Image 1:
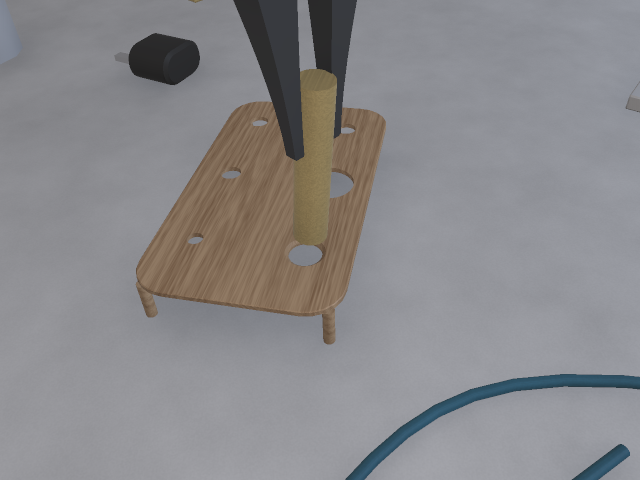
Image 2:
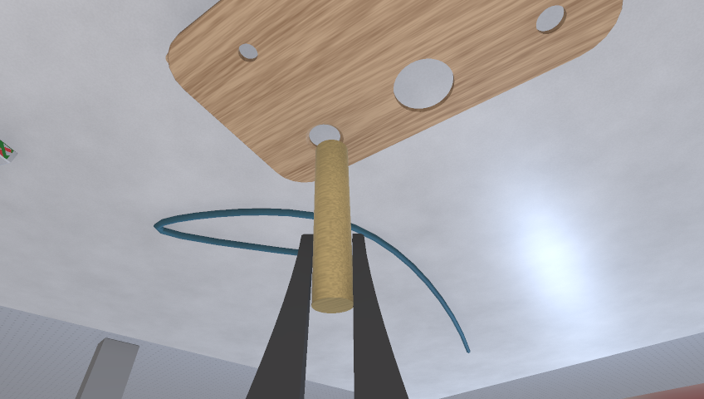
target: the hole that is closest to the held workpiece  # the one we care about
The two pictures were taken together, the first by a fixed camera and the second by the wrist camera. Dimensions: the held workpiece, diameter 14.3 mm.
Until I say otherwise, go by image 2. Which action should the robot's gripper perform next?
Swing the held workpiece's back end 4.5° to the near side, pivoting on its leading end. Shift the held workpiece 3.4 mm left. Then push it straight in.
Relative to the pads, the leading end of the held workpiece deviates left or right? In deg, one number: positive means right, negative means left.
-1.6
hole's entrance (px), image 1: [305, 251]
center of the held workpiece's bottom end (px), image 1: [310, 233]
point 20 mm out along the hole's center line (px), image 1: [302, 215]
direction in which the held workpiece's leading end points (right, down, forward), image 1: [-0.04, 0.72, 0.70]
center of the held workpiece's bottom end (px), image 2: [331, 151]
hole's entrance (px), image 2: [324, 138]
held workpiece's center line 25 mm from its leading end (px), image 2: [332, 195]
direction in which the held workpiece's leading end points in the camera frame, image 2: [-0.04, -0.80, 0.59]
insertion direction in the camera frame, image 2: [-0.02, -0.75, 0.66]
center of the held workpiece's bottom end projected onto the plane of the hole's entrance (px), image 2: [331, 139]
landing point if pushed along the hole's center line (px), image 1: [311, 248]
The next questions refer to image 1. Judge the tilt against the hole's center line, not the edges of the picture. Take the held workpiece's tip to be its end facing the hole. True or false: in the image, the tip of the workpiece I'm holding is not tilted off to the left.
False
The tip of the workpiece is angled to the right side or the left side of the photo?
It is angled to the left side.
